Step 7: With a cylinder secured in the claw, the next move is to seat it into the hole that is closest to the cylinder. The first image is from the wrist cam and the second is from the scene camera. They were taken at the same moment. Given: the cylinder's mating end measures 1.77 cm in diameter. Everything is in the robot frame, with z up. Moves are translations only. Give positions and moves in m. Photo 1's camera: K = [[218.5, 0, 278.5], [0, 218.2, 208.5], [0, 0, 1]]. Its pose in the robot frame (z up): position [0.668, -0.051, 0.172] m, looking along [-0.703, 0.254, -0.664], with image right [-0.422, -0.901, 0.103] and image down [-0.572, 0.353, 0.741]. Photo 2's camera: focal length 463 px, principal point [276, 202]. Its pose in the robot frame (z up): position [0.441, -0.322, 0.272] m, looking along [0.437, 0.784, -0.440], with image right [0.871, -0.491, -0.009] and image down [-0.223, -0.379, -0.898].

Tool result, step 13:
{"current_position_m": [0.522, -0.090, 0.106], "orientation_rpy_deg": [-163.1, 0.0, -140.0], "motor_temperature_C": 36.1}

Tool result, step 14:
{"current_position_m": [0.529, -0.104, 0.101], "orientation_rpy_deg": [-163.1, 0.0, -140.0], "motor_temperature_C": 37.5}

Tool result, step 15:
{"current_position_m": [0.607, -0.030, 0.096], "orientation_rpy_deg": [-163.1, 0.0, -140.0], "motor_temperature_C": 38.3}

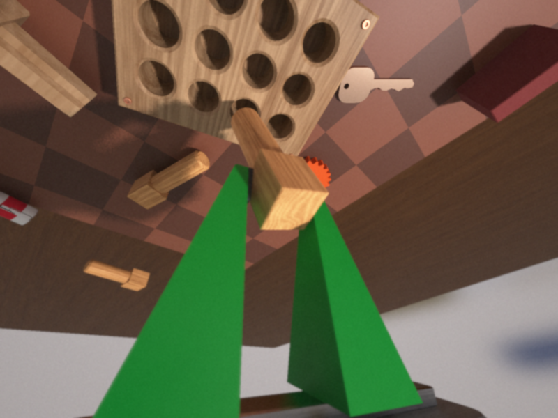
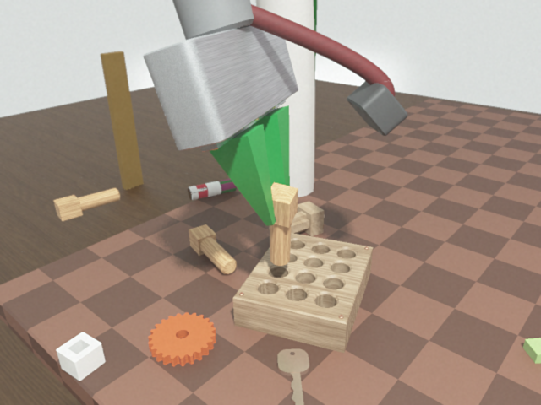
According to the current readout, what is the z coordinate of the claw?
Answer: 0.096 m
